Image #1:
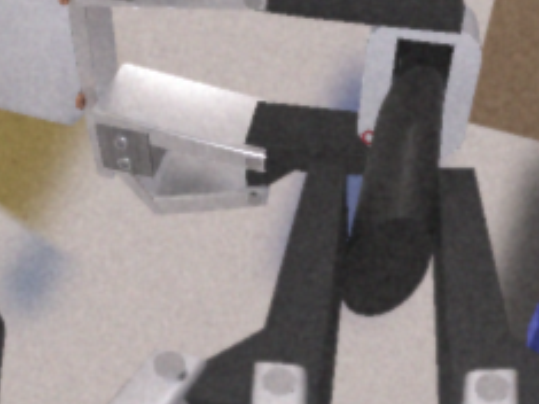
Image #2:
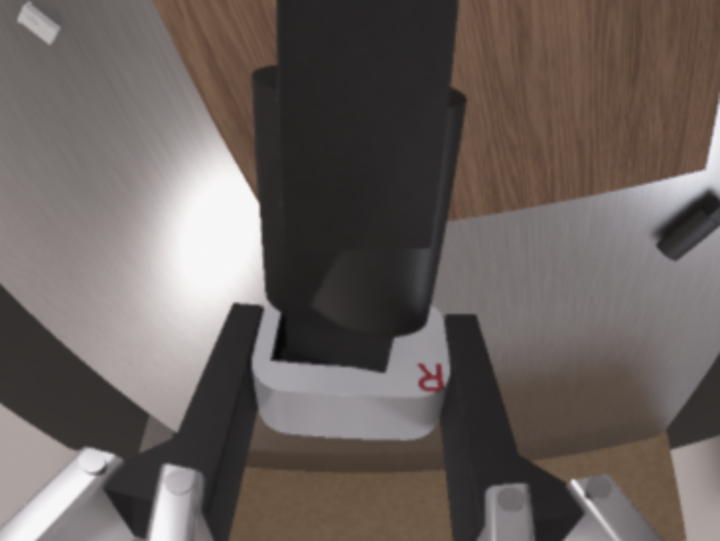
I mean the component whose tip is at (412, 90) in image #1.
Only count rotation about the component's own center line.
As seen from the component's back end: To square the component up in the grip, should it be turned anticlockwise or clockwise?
anticlockwise

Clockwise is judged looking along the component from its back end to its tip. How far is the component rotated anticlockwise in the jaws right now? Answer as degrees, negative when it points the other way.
-15.9
